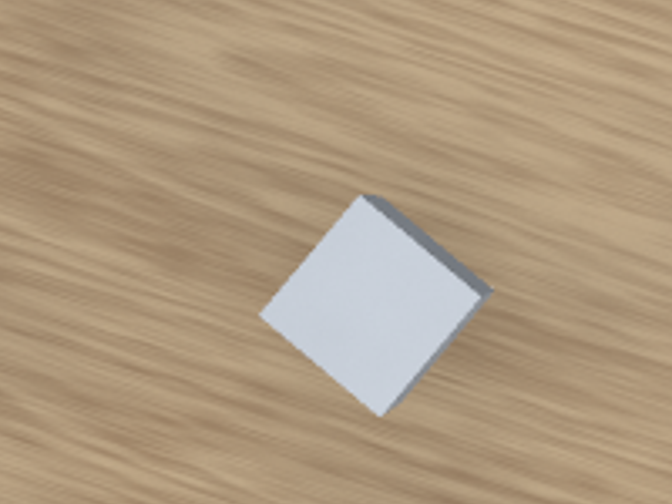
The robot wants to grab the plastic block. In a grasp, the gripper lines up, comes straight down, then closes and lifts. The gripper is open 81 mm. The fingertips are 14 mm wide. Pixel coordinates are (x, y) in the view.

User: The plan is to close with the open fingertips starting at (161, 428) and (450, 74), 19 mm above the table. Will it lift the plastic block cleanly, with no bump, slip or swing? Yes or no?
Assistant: Yes
